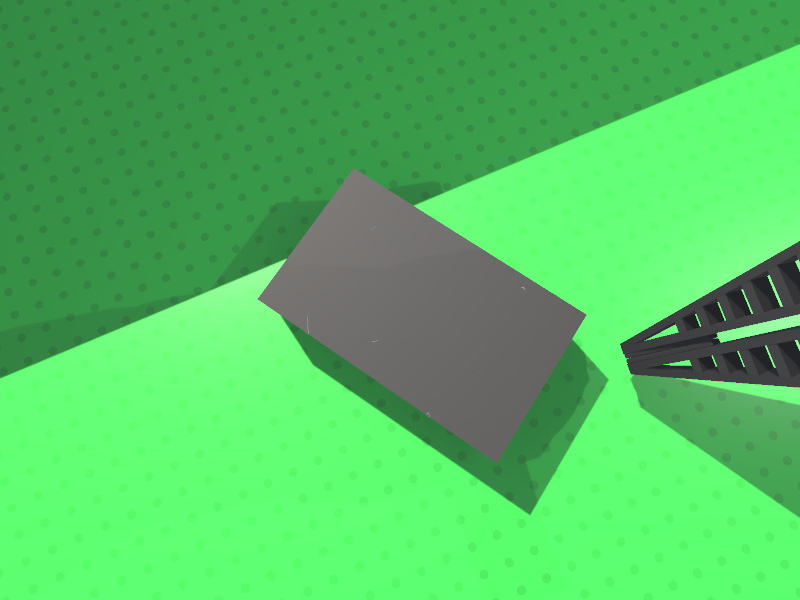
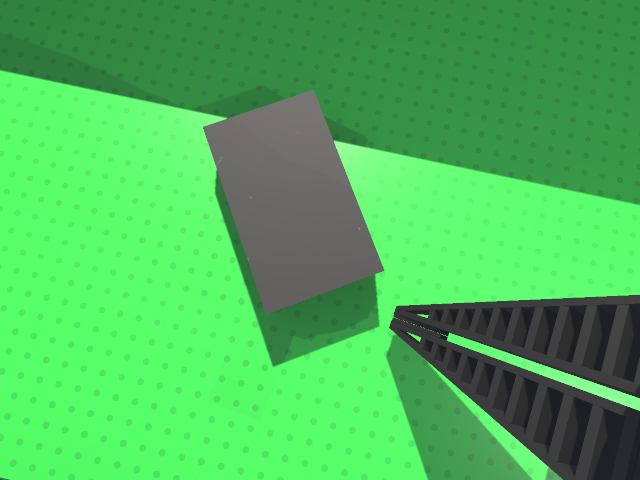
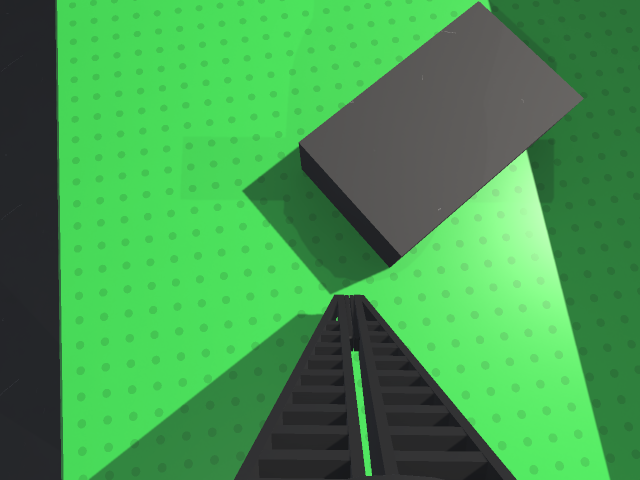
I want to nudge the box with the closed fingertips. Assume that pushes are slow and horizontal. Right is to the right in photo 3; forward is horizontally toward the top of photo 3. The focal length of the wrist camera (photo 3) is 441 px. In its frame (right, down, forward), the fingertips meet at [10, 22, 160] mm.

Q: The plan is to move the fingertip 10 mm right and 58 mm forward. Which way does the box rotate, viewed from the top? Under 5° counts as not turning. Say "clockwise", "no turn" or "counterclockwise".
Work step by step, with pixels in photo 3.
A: The push goes from [348, 301] to [372, 151].
In photo 3, it goes mostly up.
The center of mass is at [433, 136].
The push's line passes left of the center of mass.
Pushing up, left of the center of mass, turns it clockwise.
Answer: clockwise
